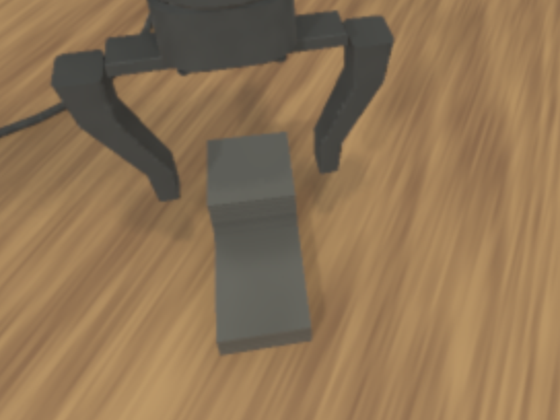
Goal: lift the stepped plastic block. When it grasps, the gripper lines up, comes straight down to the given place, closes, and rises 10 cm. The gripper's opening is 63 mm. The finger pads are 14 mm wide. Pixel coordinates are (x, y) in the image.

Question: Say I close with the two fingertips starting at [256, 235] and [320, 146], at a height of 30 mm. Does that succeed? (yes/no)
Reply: no
